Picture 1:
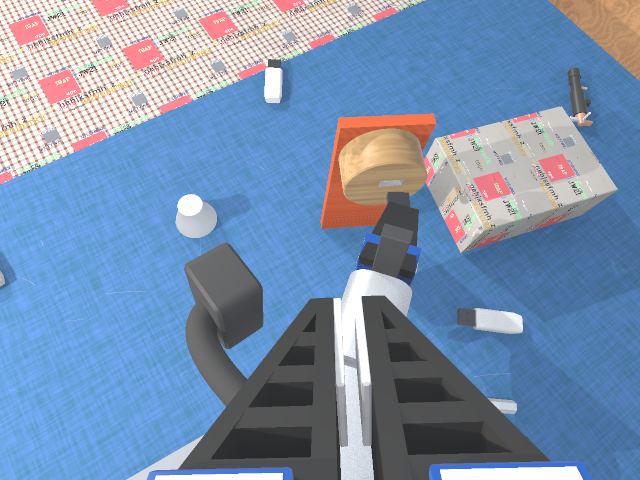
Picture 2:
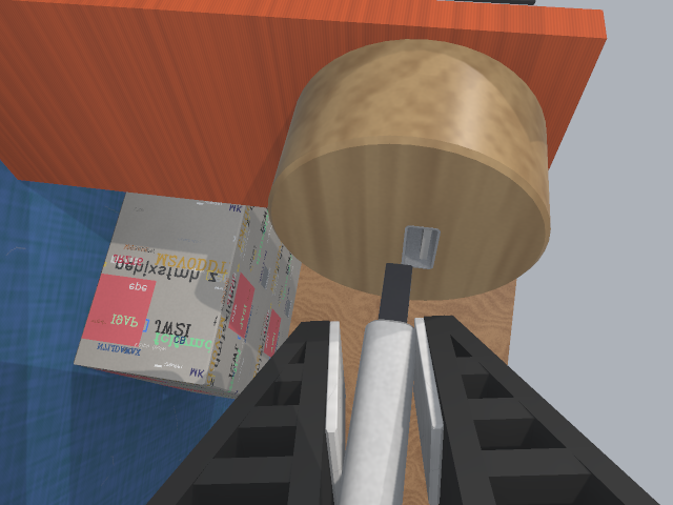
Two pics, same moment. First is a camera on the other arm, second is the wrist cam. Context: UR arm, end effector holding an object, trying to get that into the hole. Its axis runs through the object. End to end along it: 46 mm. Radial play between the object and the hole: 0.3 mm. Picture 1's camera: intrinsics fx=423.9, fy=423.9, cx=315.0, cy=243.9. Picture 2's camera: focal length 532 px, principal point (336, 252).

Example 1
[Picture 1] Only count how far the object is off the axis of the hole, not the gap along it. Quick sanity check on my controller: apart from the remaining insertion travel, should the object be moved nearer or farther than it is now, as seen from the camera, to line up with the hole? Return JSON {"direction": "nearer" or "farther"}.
{"direction": "nearer"}
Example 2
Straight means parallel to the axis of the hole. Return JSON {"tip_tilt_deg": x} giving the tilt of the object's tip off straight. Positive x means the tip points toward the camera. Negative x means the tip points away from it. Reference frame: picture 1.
{"tip_tilt_deg": -2}
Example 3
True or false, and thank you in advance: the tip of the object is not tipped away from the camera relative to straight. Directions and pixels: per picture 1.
False
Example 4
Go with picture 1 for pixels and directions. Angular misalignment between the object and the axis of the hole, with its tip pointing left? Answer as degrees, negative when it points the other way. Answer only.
-6
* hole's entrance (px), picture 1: (390, 183)
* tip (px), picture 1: (397, 193)
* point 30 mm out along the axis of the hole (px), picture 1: (400, 231)
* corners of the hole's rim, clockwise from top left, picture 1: (380, 181), (402, 180), (400, 184), (379, 185)
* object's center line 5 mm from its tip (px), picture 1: (398, 201)
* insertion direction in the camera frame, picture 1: [-0.10, -0.92, 0.38]
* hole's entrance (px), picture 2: (419, 248)
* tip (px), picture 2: (398, 283)
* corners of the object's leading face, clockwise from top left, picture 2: (386, 261), (412, 264), (409, 303), (384, 300)
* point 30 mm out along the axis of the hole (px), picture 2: (401, 419)
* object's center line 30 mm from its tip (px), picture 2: (377, 454)
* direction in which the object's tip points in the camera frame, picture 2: [0.17, -0.78, 0.60]
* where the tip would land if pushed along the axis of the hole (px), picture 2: (401, 257)
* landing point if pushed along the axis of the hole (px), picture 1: (395, 185)
